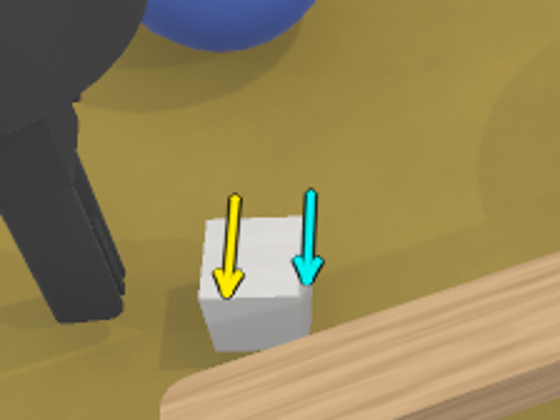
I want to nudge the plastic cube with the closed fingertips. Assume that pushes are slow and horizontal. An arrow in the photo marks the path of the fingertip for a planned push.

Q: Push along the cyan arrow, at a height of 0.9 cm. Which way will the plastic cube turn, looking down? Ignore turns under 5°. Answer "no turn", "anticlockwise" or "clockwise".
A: clockwise
